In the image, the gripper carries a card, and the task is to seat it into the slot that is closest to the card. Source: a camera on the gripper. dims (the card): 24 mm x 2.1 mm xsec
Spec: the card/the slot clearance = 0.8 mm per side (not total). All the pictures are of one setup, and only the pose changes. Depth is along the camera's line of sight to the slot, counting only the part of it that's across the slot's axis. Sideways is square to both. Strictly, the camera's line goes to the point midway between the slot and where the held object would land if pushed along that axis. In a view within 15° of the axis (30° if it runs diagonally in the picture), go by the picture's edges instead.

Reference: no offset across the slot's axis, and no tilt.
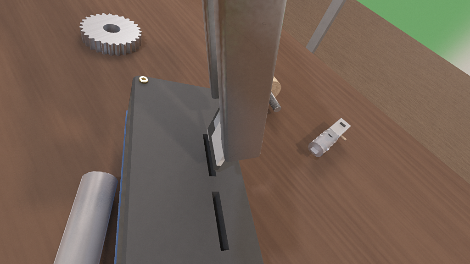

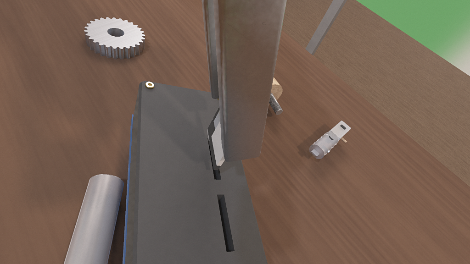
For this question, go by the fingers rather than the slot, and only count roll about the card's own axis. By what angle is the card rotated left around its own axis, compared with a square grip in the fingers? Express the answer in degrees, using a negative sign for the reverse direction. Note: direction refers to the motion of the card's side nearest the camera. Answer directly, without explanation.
0
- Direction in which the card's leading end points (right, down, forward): [-0.40, 0.61, 0.68]
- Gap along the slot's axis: 7.6 mm

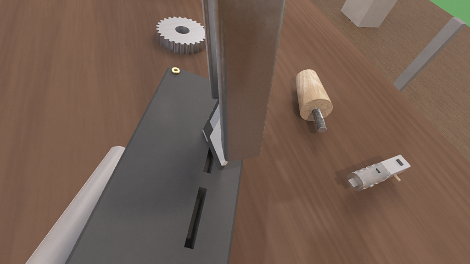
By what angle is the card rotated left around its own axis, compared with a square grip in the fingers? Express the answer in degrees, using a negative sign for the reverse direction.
-12
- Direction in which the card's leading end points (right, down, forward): [-0.40, 0.61, 0.68]
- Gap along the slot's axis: 0.5 mm

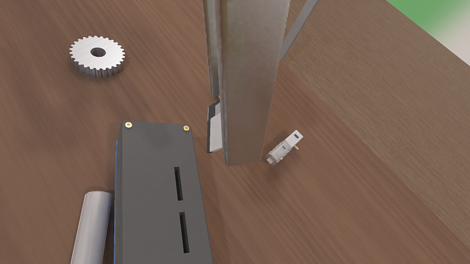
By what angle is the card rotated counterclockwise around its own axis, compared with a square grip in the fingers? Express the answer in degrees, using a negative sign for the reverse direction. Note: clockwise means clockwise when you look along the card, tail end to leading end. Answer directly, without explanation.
0
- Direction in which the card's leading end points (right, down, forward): [-0.48, 0.20, 0.86]
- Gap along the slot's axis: 68.4 mm

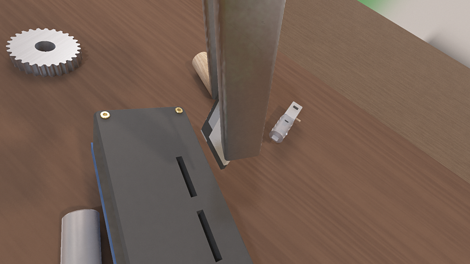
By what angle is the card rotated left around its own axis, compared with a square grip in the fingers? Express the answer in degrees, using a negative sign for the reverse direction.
-18
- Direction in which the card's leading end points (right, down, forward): [-0.40, 0.61, 0.69]
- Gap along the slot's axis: 25.3 mm

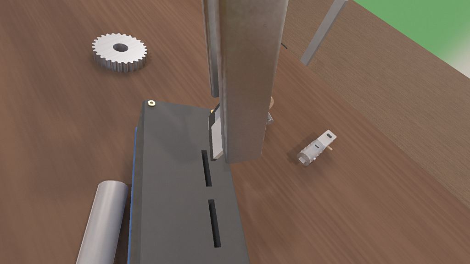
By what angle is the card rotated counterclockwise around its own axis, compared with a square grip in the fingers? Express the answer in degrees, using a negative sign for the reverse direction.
0
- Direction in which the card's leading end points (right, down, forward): [-0.43, 0.41, 0.81]
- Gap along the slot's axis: 30.5 mm

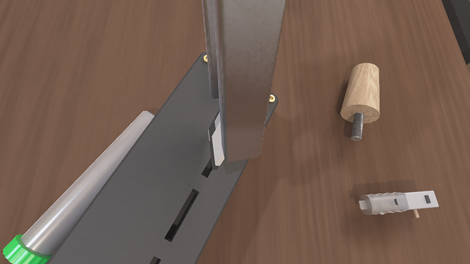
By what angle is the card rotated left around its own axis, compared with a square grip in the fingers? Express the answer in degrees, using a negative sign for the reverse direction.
3
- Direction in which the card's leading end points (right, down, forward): [-0.40, 0.61, 0.68]
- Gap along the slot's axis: 7.0 mm

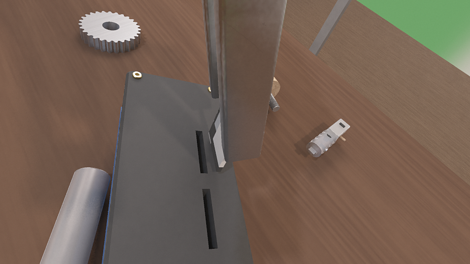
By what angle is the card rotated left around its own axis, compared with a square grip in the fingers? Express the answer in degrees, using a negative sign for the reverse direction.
0
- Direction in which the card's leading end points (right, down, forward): [-0.35, 0.66, 0.67]
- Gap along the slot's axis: 3.0 mm
